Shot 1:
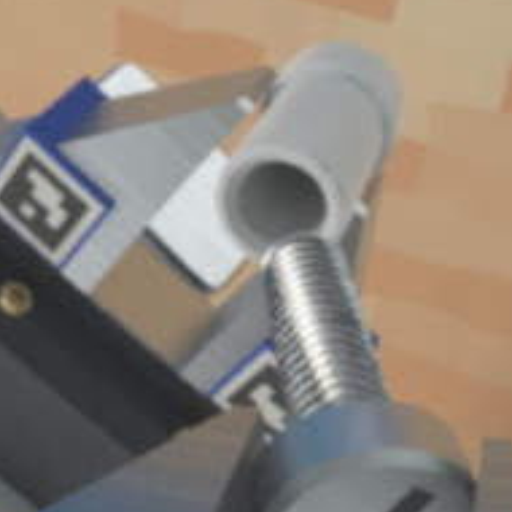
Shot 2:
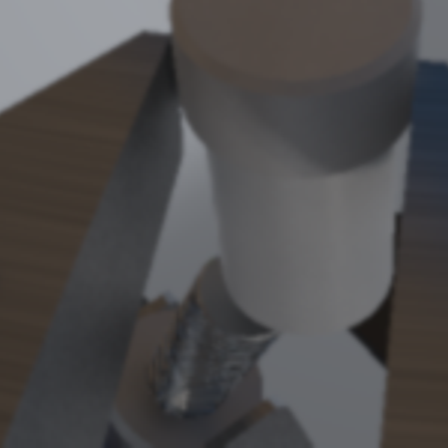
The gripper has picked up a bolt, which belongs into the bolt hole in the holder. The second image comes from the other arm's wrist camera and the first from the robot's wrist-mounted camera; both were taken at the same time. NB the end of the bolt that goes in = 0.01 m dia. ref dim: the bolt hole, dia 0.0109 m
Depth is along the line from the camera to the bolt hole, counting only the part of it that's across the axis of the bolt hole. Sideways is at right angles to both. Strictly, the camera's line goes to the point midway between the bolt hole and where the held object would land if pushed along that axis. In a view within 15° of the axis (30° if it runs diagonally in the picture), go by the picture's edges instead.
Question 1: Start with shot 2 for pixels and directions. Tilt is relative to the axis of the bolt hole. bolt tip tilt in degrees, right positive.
16
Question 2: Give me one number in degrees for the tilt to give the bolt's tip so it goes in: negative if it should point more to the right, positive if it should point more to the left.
+16°
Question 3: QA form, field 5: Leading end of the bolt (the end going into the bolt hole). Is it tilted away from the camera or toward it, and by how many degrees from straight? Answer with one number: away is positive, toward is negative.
-14°
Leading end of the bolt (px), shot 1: (303, 267)
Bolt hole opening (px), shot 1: (279, 209)
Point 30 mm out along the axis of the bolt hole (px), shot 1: (195, 360)
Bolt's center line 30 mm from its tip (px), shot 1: (352, 458)
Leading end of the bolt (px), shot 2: (246, 293)
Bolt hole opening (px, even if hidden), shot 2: (307, 268)
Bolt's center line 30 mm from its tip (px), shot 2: (190, 375)
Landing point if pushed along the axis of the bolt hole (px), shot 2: (243, 268)
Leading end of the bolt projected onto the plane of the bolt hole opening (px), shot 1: (312, 248)
